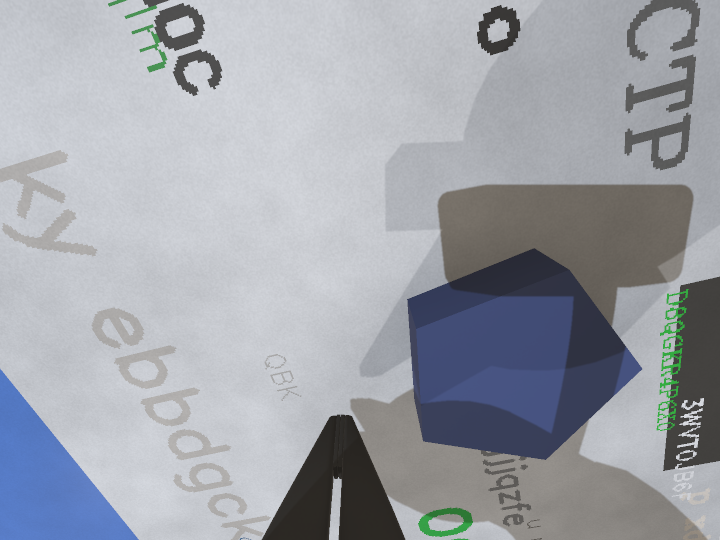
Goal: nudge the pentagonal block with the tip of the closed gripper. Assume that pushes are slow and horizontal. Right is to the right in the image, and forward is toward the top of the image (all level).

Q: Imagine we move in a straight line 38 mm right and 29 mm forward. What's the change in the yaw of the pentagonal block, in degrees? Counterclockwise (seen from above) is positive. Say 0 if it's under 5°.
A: -15
